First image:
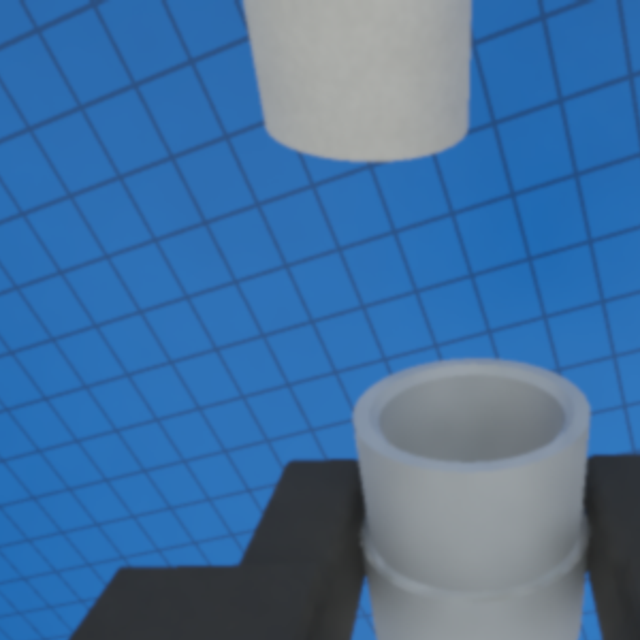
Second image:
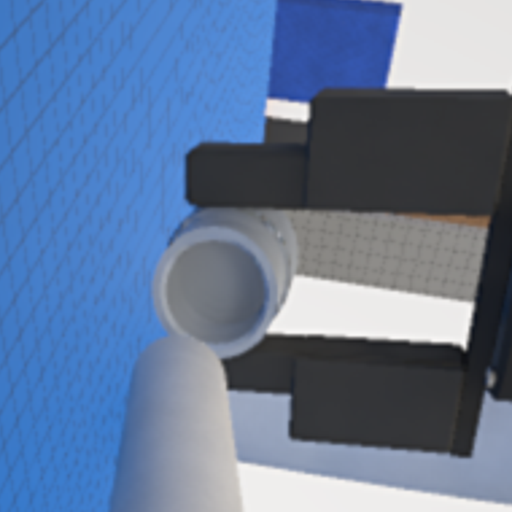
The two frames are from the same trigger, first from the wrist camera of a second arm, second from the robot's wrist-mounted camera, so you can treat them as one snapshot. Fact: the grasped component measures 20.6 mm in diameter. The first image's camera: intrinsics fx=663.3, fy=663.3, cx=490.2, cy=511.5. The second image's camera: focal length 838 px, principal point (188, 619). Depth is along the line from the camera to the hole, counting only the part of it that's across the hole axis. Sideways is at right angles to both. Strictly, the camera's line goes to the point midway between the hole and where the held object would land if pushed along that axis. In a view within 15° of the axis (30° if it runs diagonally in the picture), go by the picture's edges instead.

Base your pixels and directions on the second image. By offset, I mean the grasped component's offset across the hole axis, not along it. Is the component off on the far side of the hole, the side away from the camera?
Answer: Yes
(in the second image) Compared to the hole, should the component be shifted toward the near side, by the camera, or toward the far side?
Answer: Toward the near side, 10 mm.
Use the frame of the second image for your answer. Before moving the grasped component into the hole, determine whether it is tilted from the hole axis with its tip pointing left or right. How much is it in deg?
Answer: Left, 8 degrees
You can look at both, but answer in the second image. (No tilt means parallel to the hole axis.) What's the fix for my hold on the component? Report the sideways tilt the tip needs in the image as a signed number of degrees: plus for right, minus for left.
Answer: 8°
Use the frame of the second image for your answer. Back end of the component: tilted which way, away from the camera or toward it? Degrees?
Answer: Toward the camera, 9°
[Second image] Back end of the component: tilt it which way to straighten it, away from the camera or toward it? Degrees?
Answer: Away from the camera, 9°
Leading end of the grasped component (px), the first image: (368, 121)
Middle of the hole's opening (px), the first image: (471, 407)
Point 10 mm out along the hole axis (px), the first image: (469, 333)
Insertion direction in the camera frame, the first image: [0.01, 0.80, 0.60]
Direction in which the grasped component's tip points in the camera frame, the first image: [-0.06, 0.67, 0.74]
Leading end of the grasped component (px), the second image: (177, 383)
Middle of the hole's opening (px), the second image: (214, 295)
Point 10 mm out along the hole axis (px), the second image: (207, 307)
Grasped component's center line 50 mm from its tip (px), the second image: (176, 477)
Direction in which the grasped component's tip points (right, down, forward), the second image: [-0.01, -0.55, 0.84]
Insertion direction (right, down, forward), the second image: [0.19, -0.59, 0.78]
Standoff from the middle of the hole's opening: 32 mm
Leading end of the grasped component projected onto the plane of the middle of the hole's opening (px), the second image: (203, 336)
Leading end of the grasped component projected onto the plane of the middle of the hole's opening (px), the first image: (397, 399)
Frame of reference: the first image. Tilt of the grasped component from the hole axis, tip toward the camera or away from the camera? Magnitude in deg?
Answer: Away, 12 degrees
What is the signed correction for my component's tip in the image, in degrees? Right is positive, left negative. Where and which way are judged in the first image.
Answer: 3°
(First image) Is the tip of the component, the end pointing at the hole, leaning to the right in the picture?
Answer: No
